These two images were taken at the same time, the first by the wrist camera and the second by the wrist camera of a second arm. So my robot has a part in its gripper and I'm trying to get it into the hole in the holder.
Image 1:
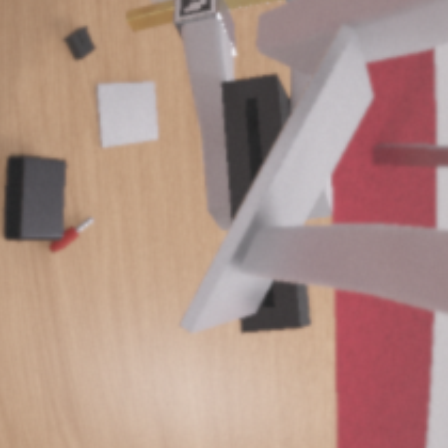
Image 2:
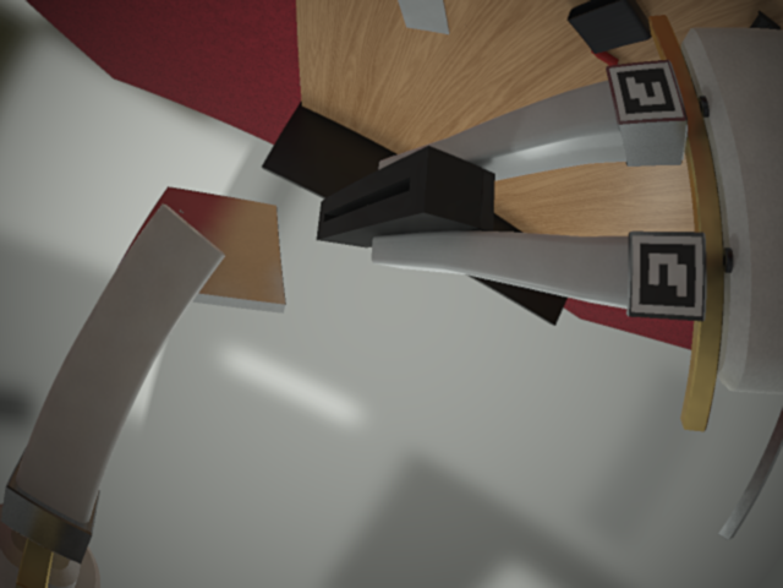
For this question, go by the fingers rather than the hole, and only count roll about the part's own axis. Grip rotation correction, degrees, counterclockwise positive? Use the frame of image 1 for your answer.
+26.2°

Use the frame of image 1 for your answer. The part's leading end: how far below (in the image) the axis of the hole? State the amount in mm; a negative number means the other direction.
5

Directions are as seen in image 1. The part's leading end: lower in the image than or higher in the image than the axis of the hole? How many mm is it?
lower, 5 mm

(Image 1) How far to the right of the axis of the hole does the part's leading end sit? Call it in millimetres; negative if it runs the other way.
17

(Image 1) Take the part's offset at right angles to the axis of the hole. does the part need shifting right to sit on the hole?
no

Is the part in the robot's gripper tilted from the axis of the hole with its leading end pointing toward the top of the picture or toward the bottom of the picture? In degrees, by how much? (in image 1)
up, 3.4°

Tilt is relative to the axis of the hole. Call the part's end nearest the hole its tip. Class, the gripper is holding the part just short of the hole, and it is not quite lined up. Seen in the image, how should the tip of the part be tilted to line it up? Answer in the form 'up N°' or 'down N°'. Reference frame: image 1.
down 3.4°

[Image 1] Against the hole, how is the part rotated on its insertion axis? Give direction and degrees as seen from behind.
Clockwise 35.0°

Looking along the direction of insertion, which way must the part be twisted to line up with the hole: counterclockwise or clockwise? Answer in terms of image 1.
counterclockwise
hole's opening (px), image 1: (259, 199)
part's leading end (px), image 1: (309, 202)
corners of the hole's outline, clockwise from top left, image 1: (244, 99), (256, 97), (274, 306), (261, 307)
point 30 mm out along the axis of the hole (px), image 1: (231, 178)
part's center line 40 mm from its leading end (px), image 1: (269, 179)
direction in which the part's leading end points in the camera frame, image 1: [0.22, -0.02, 0.98]
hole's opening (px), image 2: (356, 204)
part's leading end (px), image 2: (278, 247)
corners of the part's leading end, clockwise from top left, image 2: (276, 205), (286, 304), (284, 313), (275, 211)
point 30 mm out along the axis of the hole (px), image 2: (264, 186)
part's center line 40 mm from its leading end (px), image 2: (152, 227)
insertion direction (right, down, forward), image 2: [0.85, 0.08, 0.53]
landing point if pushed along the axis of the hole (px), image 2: (343, 255)
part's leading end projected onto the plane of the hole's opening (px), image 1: (319, 215)
